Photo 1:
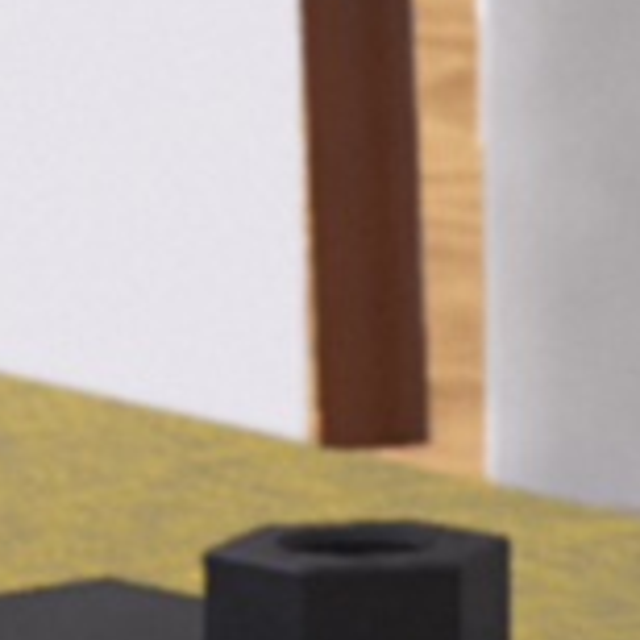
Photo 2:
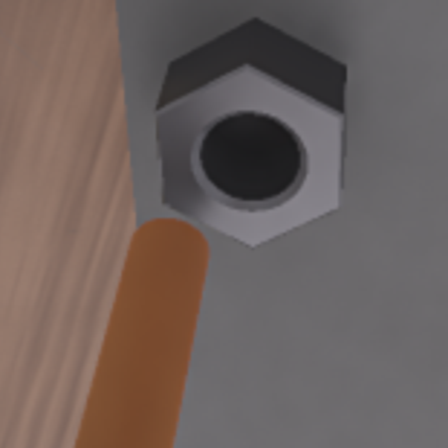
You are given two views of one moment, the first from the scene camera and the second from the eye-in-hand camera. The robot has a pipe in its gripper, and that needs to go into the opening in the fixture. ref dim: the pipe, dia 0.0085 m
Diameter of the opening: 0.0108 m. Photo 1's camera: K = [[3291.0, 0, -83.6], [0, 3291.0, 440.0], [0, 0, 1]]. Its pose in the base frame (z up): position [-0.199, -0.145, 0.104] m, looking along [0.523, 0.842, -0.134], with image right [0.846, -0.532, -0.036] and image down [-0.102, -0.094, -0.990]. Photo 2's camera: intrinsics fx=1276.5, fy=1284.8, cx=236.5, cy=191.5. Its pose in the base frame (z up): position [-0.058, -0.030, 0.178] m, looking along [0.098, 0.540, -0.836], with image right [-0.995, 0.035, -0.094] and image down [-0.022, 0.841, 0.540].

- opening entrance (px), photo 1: (356, 541)
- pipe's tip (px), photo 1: (374, 444)
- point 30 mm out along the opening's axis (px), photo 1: (349, 129)
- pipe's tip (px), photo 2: (169, 250)
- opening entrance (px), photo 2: (249, 162)
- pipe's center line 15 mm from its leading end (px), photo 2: (147, 346)
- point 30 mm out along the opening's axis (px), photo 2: (219, 345)
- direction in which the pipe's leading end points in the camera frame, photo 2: [0.10, -0.58, 0.81]
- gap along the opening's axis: 5.6 mm
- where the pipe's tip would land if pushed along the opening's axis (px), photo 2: (176, 220)
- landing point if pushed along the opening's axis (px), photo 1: (376, 516)

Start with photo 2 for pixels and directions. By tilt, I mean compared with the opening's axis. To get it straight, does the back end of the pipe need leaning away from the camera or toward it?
Toward the camera

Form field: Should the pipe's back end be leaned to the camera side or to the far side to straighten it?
The back end should be leaned 3° to the camera side.

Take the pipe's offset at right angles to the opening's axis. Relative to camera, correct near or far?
Near

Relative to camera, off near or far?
Far
